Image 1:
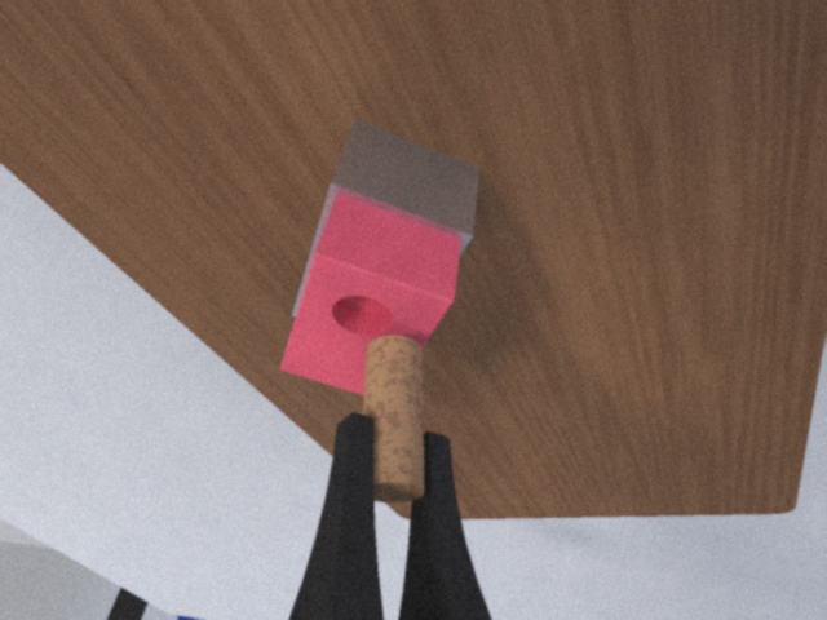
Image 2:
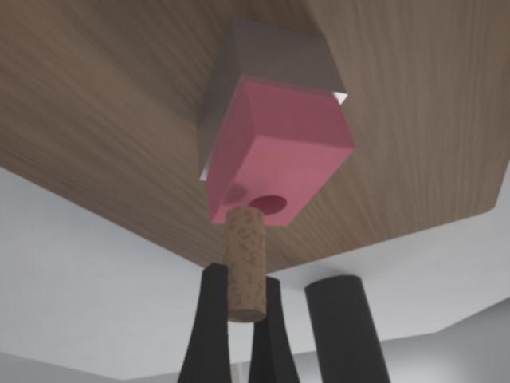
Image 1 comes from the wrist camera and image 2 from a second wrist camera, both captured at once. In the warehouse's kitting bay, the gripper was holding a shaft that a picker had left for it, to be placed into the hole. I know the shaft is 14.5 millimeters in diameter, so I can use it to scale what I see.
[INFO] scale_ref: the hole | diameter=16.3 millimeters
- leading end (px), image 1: (394, 350)
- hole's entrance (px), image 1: (362, 316)
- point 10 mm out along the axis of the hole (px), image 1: (354, 347)
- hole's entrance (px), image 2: (266, 205)
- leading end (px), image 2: (245, 216)
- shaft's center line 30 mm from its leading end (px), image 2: (243, 295)
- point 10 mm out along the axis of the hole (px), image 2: (270, 228)
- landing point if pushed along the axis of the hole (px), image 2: (243, 202)
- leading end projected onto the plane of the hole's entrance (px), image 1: (398, 332)
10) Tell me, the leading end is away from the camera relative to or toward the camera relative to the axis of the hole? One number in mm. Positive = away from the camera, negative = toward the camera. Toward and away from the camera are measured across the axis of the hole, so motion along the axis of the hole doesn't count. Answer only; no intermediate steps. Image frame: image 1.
3.1
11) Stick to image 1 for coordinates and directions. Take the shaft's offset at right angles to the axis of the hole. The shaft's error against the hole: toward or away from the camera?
Away
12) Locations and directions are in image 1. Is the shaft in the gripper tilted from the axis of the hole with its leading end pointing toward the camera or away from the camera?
toward
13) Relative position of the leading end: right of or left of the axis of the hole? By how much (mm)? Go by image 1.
right, 10.1 mm
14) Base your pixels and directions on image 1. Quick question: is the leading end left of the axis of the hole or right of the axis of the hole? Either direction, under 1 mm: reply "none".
right
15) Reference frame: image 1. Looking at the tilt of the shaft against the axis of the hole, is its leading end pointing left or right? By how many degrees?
left, 8°
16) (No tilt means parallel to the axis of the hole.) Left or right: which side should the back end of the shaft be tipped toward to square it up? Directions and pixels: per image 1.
Left
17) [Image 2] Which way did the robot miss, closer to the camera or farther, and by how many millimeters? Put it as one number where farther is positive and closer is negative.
-5.6 mm
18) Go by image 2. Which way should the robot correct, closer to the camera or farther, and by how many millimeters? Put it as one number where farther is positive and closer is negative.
+5.6 mm
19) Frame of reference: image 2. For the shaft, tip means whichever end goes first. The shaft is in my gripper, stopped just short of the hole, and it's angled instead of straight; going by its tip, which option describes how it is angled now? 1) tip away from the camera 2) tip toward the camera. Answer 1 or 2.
1
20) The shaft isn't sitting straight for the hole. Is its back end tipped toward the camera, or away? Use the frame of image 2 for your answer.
Toward
